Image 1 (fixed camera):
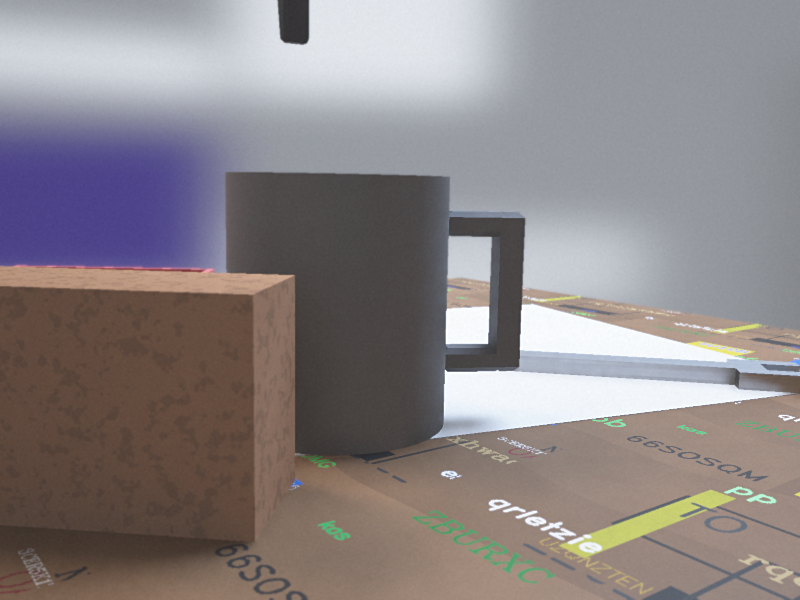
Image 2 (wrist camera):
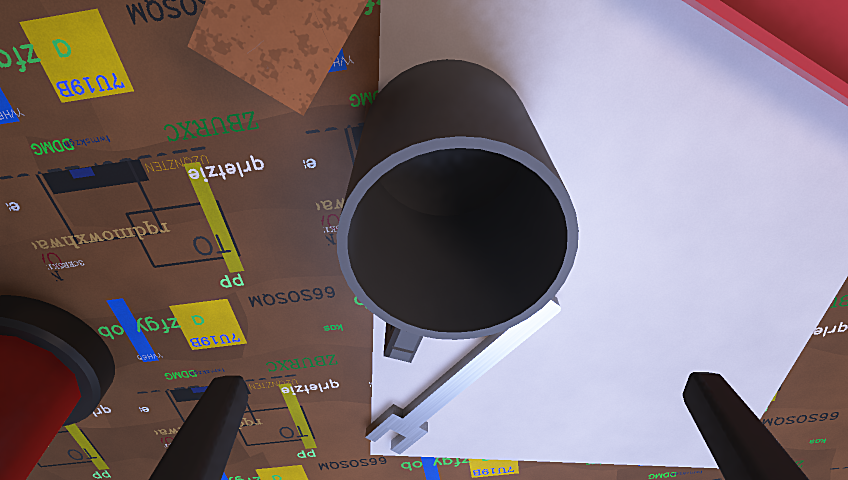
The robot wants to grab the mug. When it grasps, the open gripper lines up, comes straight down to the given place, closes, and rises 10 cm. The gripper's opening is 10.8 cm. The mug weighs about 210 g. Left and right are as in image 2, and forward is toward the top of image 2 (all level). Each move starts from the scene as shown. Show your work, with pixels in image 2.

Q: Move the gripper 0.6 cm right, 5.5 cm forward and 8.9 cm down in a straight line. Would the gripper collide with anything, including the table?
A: Path of the gripper's tip: (465, 386) to (472, 64)
Height above the table: 14.2 cm to 5.3 cm
After 9.7 cm, a finger hits the box at (304, 73).
Answer: Yes

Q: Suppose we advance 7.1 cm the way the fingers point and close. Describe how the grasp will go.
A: Open fingertips: (301, 235) and (602, 232)
Their height above the table: 7.1 cm
Way in: clear.
The fingers overlap it by 1.8 cm from their tips.
Width at the pads: 7.6 cm
Once gripped, the pads press on it head-on.
Weight: about 210 g
Center of mass: (444, 193), 0.1 cm horizontally from the middle of where it's gripped
The pads can hold that.
Answer: It's held firmly, and lifts cleanly.

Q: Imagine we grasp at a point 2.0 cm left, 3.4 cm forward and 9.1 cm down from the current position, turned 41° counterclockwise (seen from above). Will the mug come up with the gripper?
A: Open fingertips: (293, 212) and (518, 17)
Their height above the table: 5.1 cm
Way in: clear.
The fingers overlap it by 3.7 cm from their tips.
They only catch its edge, so the first finger pushes it aside.
Answer: No
